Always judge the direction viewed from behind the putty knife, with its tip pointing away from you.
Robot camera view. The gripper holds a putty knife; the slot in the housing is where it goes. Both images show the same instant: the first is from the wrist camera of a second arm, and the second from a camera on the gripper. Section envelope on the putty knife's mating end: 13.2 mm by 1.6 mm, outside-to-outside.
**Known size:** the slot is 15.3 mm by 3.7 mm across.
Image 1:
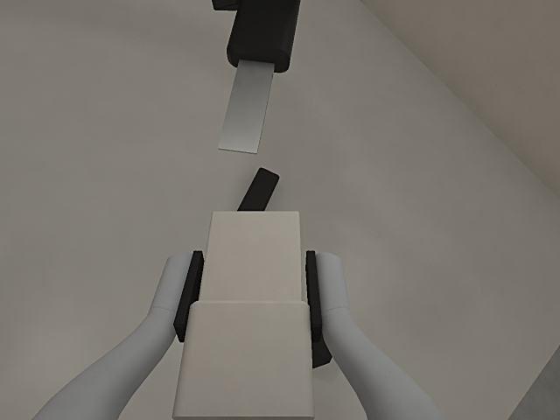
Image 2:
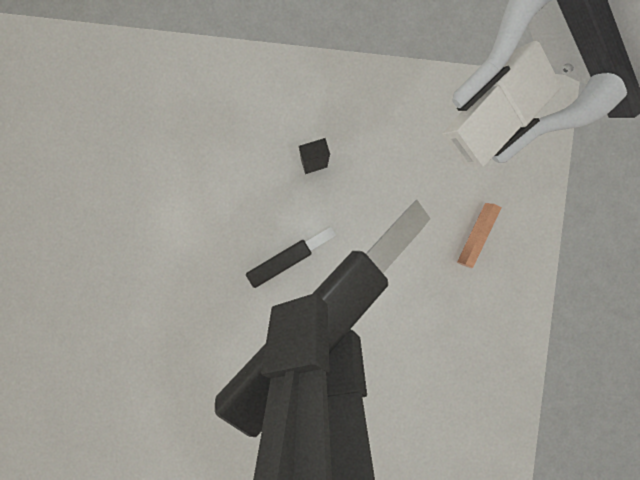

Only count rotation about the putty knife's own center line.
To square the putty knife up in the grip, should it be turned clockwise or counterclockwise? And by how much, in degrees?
Clockwise, 22 degrees

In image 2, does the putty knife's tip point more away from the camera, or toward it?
Away
